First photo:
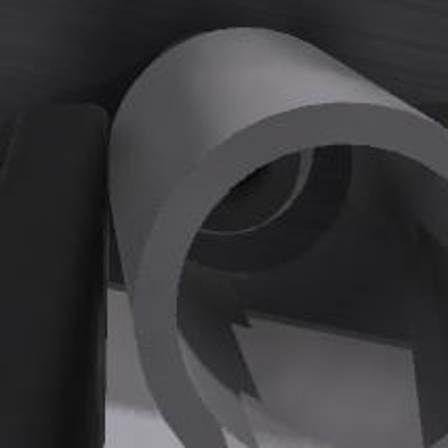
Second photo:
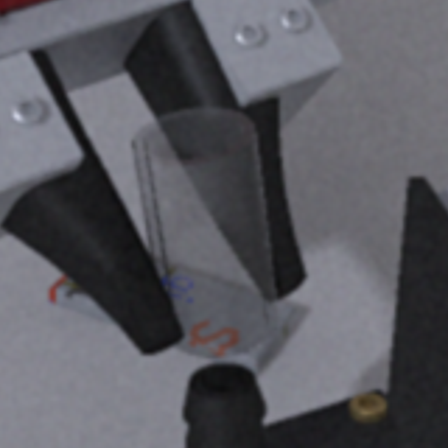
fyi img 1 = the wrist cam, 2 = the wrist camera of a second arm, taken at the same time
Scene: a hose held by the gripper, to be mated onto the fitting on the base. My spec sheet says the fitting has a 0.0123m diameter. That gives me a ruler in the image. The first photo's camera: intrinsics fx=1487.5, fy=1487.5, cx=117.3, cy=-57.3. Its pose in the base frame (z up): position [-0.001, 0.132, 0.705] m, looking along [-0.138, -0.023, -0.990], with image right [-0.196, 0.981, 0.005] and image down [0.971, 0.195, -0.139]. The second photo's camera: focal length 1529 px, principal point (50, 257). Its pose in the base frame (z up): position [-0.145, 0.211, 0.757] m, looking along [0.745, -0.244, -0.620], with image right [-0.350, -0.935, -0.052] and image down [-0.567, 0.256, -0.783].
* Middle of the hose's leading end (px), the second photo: (221, 325)
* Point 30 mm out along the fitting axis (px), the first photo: (254, 283)
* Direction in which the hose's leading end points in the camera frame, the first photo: [-0.04, -0.04, 1.00]
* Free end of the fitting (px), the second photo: (222, 380)
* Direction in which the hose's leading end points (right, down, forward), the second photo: [0.18, 0.85, 0.50]

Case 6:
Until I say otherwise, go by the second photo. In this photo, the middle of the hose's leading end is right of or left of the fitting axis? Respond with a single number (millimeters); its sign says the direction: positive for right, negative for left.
+0.4

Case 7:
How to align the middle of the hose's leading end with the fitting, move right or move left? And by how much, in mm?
Left, 0.4 mm

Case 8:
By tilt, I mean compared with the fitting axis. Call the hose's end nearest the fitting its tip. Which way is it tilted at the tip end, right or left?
right

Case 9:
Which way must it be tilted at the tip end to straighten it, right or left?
left
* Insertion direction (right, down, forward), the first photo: [0.03, -0.04, 1.00]
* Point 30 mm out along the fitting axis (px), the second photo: (208, 191)
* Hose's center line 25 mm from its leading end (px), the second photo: (197, 166)
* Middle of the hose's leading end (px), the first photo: (243, 164)
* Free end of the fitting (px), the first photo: (226, 159)

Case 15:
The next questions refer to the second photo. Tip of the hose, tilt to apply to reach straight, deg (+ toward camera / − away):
2.4°

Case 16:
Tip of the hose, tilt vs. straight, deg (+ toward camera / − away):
-2.4°
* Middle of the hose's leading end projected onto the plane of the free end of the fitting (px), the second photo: (225, 386)
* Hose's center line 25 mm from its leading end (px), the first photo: (321, 279)

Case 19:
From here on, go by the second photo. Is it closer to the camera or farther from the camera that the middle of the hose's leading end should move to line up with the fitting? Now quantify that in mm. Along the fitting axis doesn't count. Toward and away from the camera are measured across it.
Farther, 1.6 mm
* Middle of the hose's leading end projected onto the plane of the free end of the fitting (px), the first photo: (234, 134)
